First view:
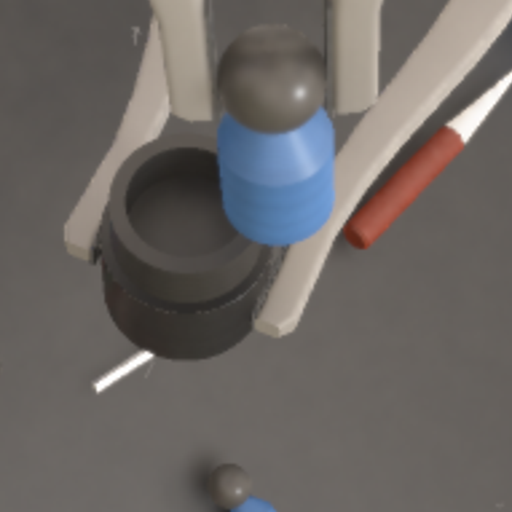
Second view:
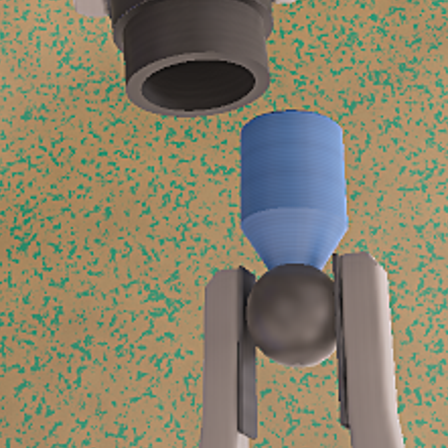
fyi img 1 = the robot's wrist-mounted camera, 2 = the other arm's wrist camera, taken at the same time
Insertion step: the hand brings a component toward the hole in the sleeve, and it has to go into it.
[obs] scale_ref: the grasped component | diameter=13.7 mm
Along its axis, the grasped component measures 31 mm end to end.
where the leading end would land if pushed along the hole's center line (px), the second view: (283, 76)
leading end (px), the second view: (291, 130)
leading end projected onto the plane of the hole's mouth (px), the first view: (275, 229)
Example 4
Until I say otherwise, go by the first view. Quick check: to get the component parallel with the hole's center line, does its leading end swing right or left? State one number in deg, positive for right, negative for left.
-5
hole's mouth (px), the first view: (187, 200)
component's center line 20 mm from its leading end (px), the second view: (295, 277)
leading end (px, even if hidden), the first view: (278, 198)
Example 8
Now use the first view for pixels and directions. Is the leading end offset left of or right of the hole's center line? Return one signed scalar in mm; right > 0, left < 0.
12
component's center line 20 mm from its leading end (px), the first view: (273, 103)
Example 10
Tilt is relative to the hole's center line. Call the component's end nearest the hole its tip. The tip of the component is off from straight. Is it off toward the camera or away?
toward
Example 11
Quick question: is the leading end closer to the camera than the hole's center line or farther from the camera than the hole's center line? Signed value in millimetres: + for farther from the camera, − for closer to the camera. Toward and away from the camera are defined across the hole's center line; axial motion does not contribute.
-3
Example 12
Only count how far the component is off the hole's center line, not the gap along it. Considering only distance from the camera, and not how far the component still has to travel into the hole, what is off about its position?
It is too close to the camera
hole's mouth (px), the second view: (198, 86)
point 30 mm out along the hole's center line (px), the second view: (218, 302)
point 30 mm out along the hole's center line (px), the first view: (189, 73)
